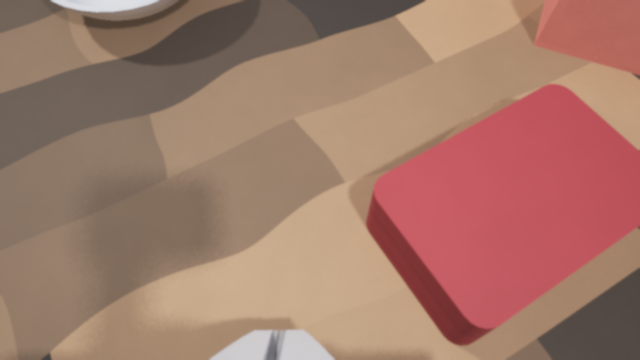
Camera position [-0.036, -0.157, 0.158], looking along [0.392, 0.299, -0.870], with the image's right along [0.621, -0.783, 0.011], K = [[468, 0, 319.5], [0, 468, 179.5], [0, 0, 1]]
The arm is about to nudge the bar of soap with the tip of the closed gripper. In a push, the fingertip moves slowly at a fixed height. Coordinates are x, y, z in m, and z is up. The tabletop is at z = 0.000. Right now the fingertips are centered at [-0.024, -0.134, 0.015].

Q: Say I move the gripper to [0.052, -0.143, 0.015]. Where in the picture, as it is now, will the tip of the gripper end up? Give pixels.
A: [442, 189]

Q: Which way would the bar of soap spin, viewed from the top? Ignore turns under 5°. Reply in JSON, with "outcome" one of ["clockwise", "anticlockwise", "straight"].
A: {"outcome": "clockwise"}

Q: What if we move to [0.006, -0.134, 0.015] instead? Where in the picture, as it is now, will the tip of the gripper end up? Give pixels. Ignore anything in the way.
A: [341, 272]

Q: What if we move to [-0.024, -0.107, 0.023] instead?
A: [208, 287]
